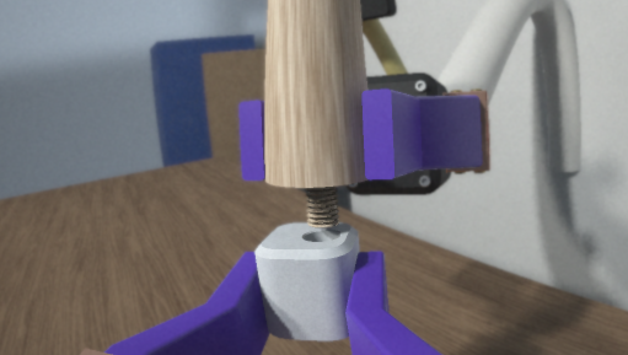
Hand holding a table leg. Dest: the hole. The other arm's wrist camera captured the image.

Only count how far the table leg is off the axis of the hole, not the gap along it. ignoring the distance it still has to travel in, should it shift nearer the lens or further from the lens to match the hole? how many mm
nearer the lens, 2.2 mm
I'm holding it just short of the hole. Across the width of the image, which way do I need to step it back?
To the left.
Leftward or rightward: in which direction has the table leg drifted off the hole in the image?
Rightward
